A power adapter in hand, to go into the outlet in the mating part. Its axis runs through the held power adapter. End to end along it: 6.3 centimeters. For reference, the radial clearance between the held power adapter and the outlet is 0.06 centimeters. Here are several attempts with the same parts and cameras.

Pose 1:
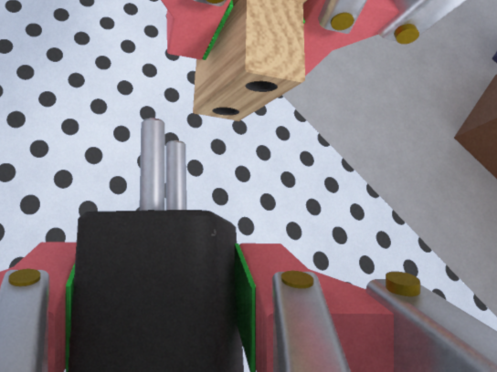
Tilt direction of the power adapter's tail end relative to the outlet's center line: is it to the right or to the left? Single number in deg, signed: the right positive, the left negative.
5
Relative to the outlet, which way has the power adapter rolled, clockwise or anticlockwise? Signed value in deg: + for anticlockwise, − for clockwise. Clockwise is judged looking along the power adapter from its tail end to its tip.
29
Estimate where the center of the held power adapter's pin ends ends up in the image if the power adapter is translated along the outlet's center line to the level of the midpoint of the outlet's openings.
(169, 86)

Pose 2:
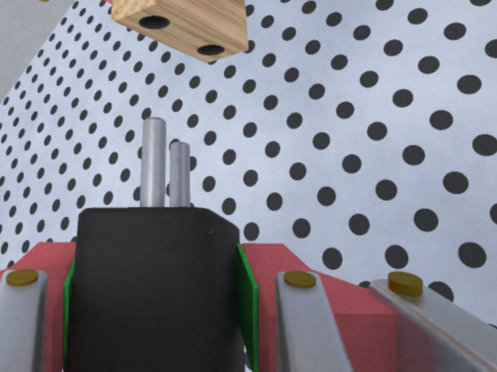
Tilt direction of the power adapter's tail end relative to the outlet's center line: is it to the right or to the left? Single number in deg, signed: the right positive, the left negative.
-1
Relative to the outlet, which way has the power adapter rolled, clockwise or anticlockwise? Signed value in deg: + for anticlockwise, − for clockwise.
-25
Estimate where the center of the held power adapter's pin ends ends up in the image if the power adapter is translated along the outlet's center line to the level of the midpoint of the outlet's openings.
(168, 42)

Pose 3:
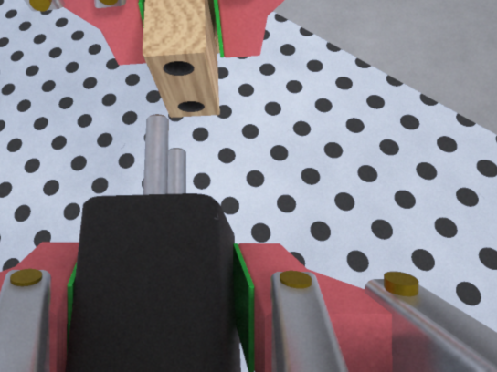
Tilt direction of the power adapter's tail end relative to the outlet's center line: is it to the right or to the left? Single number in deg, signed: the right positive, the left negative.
0
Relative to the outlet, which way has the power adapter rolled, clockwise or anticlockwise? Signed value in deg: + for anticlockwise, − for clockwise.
2
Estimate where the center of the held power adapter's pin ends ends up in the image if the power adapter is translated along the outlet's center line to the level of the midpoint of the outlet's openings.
(168, 90)

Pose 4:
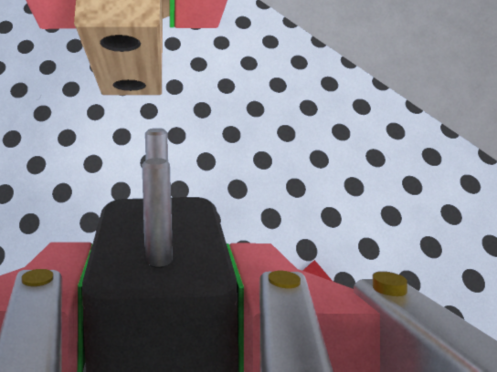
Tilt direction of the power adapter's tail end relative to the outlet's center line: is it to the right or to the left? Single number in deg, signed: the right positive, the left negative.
3
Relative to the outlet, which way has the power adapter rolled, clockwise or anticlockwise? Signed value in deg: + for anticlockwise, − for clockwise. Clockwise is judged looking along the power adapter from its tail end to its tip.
-1
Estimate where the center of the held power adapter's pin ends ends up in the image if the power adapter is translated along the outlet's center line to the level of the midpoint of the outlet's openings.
(156, 81)

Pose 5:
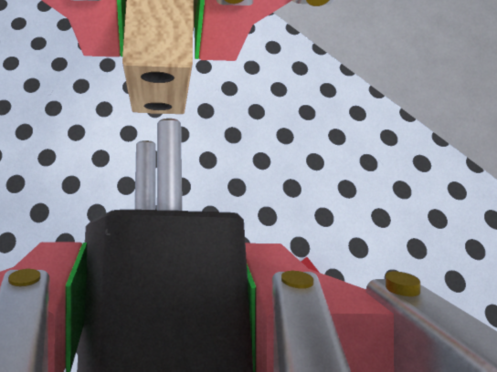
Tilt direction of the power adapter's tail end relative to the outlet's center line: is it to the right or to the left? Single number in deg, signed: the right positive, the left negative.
2
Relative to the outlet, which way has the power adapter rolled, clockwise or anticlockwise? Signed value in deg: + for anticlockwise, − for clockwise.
-15
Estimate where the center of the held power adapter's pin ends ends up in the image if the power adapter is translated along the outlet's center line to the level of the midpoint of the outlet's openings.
(158, 96)

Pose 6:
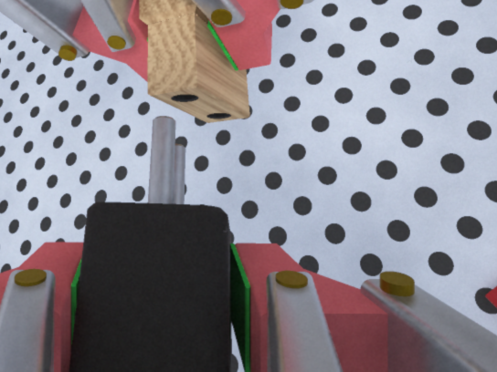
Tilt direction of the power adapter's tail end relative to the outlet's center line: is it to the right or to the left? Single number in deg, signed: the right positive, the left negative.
-3
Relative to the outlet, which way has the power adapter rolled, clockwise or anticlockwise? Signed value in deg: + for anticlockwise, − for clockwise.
-22
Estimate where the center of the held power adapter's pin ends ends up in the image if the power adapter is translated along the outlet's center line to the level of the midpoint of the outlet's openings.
(169, 87)

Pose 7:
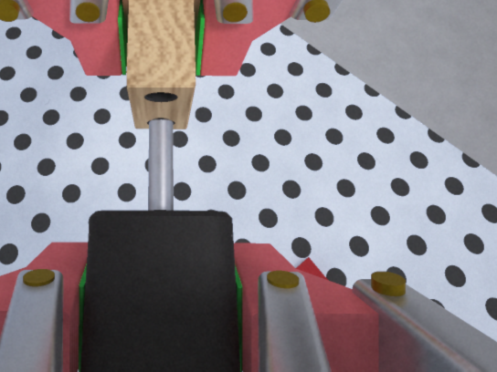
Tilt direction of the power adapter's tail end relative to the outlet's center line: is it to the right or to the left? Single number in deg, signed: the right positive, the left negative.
0
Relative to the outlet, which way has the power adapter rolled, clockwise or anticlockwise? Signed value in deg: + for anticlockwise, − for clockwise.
0
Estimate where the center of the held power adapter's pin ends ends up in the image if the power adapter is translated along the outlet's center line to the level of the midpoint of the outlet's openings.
(161, 111)

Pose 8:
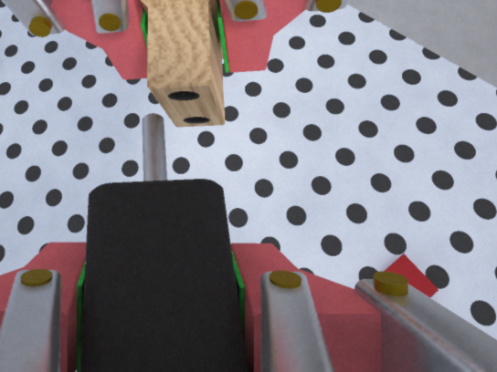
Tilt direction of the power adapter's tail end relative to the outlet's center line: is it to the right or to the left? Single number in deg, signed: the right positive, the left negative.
3
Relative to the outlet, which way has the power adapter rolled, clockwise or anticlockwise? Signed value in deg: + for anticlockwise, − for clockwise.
-11
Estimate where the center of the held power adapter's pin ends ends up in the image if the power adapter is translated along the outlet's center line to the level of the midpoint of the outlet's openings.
(153, 111)
